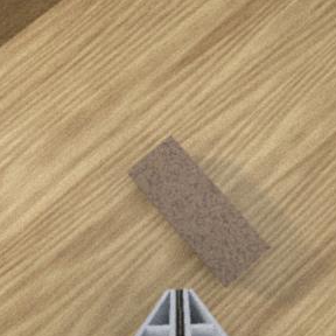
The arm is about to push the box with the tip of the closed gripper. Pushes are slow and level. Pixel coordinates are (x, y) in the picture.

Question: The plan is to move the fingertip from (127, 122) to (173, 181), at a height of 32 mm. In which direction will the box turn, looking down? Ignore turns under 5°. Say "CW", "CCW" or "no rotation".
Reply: no rotation
